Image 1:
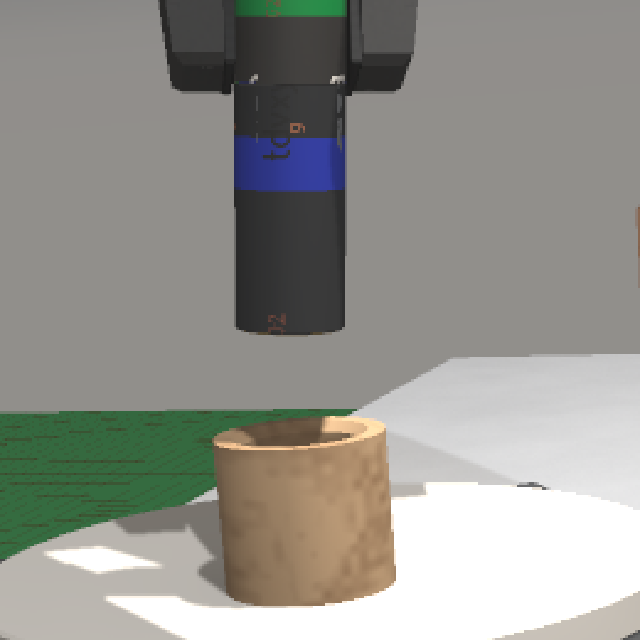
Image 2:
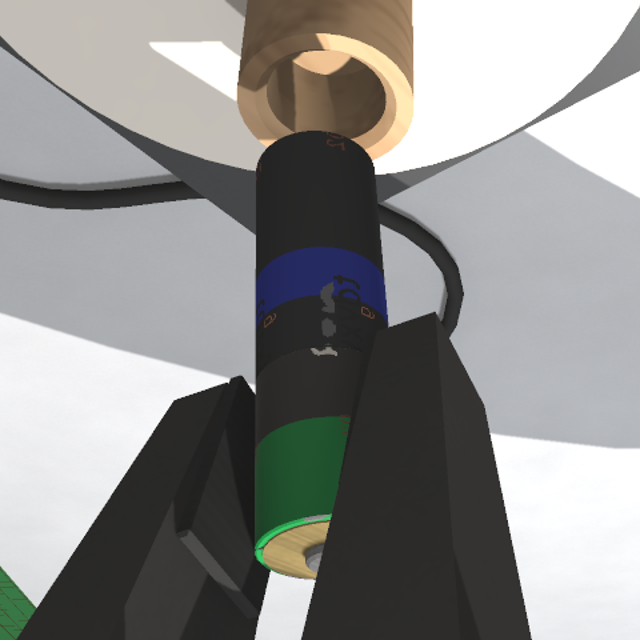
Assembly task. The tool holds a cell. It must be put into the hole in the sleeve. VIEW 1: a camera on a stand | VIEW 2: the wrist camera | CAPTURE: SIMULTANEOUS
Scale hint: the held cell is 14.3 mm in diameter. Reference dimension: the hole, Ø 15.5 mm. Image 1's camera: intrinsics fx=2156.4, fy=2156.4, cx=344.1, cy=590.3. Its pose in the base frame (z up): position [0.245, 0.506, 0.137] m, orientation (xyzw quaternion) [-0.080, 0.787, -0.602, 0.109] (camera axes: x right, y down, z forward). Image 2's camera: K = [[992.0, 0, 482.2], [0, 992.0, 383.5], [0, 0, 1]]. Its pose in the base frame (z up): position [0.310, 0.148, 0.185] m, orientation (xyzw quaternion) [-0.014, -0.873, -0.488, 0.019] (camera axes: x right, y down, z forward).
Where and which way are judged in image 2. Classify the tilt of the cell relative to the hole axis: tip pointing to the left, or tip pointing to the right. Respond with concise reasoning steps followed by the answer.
Tip at [316, 173]
30 mm back along its center line: [324, 376]
If it were straight, that would be at [304, 383]
The difference has a component of 19.9 px to the right
At about 9.62 px/mm, that's 19.9 / 9.62 = 2.1 mm
Its rear end leans asin(2.1 / 30) = 4° that way, so its tip points to the left
Answer: Left
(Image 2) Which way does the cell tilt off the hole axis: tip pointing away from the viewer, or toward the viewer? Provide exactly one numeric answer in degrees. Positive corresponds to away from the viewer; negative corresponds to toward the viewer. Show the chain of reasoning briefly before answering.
If it were straight, the cell would be seen about 47° from end-on
It's seen about 44° from end-on
Its rear end leans 47 - 44 = 3° toward the viewer, so its tip points away from the viewer
Answer: 3
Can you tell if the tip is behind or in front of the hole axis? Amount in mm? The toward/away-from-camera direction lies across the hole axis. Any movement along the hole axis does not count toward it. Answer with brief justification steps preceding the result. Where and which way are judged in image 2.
Image 2: tip at [316, 173], hole at [326, 105]
Image 1: tip at [290, 329], hole at [298, 433]
Let g be the gap along the axis, d the offset away from image 2's camera, and s the offset to the right in image 2
s ≈ -0.8 mm
In image 2 it looks 8.0 mm out along the axis: 0.68 g + 0.73 d = 8.0
In image 1 it looks 13.5 mm out along the axis: 0.98 g - 0.16 d - 0.08 s = 13.5
Solving: g = 13.5 mm, d = -1.6 mm
Answer: In front, 1.6 mm
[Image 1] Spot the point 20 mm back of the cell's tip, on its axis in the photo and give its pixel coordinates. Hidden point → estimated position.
[289, 173]
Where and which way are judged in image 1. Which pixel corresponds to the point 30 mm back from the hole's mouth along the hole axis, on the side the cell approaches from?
[279, 202]
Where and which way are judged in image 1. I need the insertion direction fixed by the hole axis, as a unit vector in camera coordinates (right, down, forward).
[0.08, 0.96, 0.25]
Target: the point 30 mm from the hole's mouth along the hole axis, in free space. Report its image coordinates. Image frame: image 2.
[317, 290]
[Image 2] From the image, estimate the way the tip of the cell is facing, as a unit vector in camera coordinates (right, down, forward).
[-0.12, -0.83, 0.55]
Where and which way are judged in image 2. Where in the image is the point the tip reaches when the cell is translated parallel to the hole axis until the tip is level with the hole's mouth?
[320, 96]
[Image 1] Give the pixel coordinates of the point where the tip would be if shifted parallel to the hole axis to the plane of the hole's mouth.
[298, 430]
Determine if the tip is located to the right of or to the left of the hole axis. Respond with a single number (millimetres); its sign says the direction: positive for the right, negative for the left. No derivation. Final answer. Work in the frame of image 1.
0.0
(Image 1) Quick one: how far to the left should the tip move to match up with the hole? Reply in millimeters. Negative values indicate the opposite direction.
0.0
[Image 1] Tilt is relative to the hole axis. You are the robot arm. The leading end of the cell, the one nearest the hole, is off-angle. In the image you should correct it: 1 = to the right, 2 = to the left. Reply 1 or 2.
1
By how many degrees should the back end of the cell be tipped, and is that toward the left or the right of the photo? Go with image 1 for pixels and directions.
5°, toward the left.
